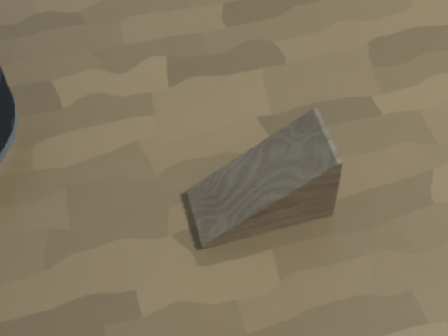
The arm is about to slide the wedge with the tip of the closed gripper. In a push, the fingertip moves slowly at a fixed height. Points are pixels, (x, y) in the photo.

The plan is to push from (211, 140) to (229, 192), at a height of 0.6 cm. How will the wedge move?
It slides, and turns counterclockwise by about 30° (seen from above).
